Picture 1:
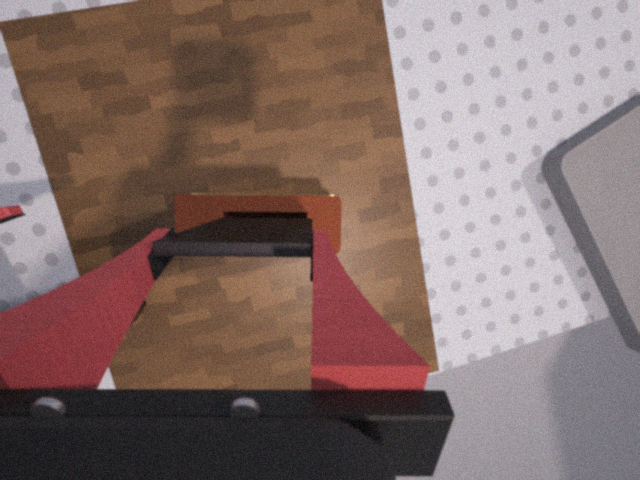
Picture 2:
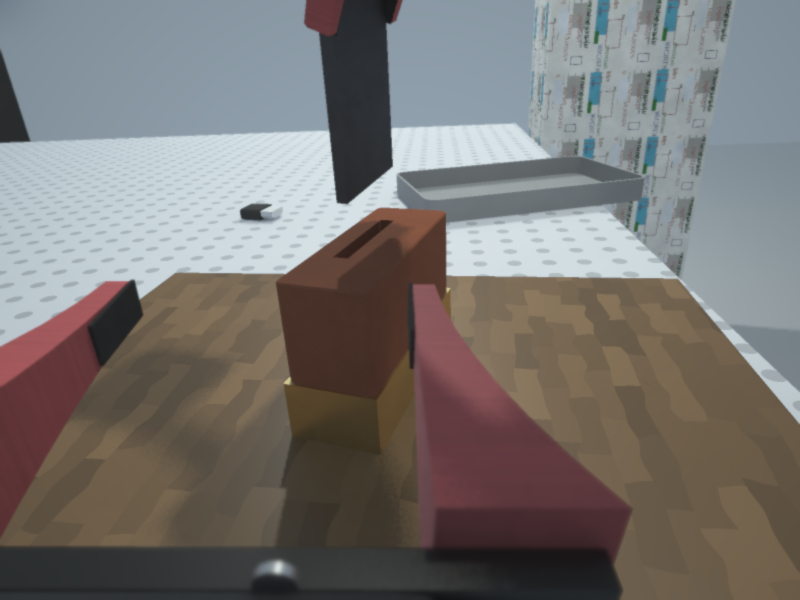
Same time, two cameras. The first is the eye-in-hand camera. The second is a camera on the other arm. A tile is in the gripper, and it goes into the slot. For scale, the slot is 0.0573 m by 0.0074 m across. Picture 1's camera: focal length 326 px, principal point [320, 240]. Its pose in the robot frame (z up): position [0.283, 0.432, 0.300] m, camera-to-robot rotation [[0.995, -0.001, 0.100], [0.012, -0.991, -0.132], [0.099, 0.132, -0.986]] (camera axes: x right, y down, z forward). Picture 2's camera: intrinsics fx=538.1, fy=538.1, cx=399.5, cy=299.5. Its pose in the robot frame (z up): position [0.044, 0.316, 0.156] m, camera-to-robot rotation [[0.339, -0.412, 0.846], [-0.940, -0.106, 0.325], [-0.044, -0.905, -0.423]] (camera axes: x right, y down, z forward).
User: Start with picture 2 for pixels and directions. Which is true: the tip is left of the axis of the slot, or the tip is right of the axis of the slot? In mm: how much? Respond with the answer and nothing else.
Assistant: Right, 2.4 mm

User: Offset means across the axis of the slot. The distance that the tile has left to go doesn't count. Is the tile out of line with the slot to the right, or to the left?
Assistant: right

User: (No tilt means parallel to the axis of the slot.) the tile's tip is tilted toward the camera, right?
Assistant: no

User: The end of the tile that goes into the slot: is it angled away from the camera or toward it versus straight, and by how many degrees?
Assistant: Away from the camera, 5°

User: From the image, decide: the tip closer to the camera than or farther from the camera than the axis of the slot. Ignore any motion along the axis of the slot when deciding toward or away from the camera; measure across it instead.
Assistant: Farther
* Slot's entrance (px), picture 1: [265, 217]
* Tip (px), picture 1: [267, 222]
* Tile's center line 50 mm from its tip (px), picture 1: [251, 234]
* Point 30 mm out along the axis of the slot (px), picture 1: [262, 220]
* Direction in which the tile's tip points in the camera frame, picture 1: [-0.01, -0.17, 0.99]
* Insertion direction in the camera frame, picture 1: [-0.10, -0.13, 0.99]
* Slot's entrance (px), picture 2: [366, 237]
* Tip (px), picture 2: [367, 183]
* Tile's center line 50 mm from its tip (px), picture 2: [358, 66]
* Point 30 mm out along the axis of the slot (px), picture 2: [361, 174]
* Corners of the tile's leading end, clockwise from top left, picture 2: [336, 203], [383, 166], [393, 166], [347, 204]
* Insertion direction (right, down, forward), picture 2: [0.04, 0.90, 0.42]
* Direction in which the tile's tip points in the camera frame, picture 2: [0.04, 0.86, 0.50]
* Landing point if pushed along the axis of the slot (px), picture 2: [370, 235]
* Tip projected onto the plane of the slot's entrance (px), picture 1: [269, 219]

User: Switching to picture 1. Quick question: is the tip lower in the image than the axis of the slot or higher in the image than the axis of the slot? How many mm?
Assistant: Lower, 1.6 mm

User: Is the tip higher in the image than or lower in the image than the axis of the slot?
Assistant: Lower
